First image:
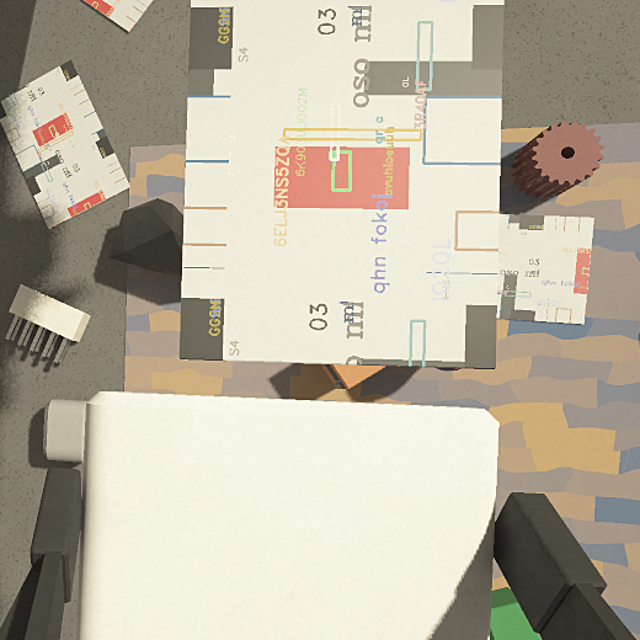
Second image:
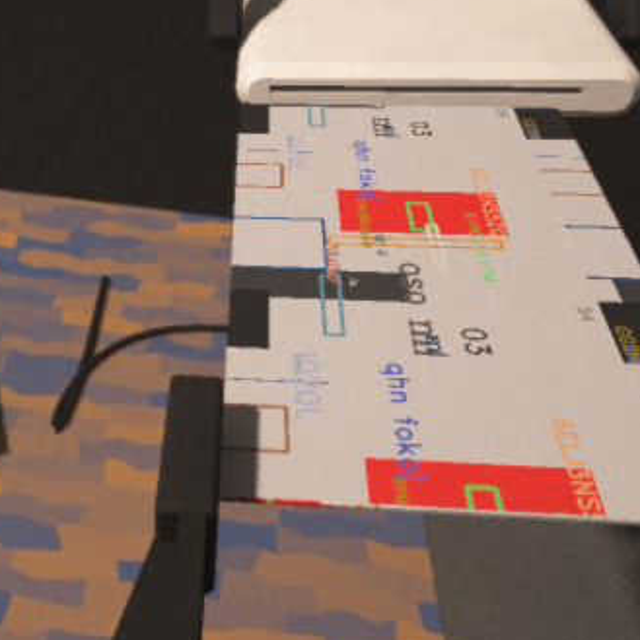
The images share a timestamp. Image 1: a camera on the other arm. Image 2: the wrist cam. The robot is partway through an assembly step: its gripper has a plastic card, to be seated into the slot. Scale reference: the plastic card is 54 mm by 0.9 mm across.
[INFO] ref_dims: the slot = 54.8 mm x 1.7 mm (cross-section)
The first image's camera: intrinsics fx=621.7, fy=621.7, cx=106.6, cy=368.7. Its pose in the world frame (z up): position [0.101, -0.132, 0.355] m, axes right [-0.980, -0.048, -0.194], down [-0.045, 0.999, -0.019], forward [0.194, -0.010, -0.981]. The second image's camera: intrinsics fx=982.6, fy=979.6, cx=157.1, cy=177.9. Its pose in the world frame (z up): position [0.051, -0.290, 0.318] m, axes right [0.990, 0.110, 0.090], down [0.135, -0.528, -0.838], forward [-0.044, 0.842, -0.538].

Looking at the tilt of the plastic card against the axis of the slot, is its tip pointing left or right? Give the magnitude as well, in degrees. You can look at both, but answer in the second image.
0.2° left
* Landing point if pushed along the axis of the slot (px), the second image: x=392, y=90
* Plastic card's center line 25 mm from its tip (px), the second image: x=414, y=185
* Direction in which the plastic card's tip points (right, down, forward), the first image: [-0.03, 1.00, -0.02]
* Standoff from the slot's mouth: 6.6 mm

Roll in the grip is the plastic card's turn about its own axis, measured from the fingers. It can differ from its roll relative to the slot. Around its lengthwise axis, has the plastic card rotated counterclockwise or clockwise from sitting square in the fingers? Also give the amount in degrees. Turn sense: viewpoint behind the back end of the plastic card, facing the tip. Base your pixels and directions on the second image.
1.1° counterclockwise
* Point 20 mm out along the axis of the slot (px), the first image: x=305, y=287
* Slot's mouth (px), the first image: x=301, y=400
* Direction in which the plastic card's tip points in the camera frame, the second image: [0.10, -0.54, 0.84]
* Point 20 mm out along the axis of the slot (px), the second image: x=439, y=145
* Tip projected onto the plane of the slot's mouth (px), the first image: x=332, y=402
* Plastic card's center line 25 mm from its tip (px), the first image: x=337, y=222

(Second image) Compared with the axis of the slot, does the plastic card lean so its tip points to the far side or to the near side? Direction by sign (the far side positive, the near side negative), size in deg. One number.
-1.1
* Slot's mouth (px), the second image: x=423, y=90
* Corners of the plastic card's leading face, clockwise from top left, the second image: x=248, y=102, x=549, y=107, x=548, y=112, x=248, y=107
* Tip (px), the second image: x=396, y=107
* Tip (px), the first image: x=333, y=364

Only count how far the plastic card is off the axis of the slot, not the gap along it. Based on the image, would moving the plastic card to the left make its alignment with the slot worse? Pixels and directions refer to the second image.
Yes
